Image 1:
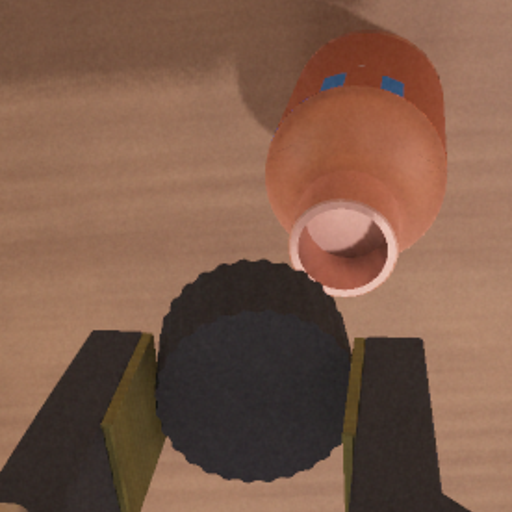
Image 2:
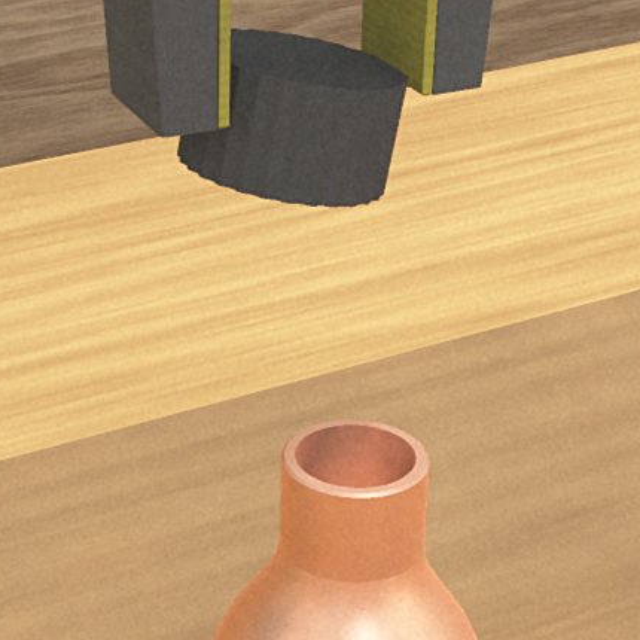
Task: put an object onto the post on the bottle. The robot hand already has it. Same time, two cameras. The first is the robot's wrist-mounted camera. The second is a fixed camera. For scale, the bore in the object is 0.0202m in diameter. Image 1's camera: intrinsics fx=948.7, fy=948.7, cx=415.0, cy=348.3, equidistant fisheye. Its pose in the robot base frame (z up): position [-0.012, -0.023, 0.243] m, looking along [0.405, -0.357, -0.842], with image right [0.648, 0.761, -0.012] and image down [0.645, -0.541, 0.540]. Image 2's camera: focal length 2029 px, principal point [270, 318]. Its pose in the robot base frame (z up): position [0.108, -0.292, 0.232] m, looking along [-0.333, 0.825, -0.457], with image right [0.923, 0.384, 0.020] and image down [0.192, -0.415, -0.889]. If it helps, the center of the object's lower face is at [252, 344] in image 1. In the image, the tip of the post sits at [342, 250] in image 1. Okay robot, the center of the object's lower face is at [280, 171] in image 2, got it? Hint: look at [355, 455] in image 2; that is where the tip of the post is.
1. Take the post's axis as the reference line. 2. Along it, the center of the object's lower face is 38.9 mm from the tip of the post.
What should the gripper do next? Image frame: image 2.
Tilt the object's tail end 9° to the left and 7° toward the viewer, pivoting on its leading end. Move the object 10 mm to the right. Then push it straight on.
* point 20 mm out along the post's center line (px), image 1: [332, 308]
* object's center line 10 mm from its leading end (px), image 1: [256, 383]
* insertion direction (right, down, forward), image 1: [0.01, -0.54, 0.84]
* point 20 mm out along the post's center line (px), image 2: [361, 316]
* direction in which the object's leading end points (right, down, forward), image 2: [-0.18, 0.92, 0.34]
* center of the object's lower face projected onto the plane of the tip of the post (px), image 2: [274, 450]
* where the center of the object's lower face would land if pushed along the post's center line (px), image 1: [289, 221]
